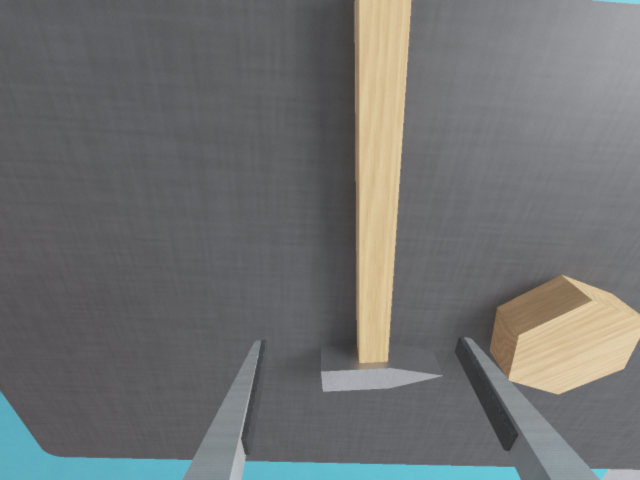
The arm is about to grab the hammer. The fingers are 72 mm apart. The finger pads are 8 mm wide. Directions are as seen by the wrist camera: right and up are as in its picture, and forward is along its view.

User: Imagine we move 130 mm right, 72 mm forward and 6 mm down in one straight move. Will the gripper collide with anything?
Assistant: Yes

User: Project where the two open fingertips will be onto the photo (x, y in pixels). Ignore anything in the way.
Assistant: [497, 314] and [612, 313]

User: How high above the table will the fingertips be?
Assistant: 21 mm

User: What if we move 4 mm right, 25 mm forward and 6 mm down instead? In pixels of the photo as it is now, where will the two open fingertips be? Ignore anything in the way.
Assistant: [285, 340] and [440, 338]

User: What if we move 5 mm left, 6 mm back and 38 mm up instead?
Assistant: [251, 246] and [449, 243]

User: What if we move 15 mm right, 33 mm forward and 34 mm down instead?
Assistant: [310, 392] and [456, 389]
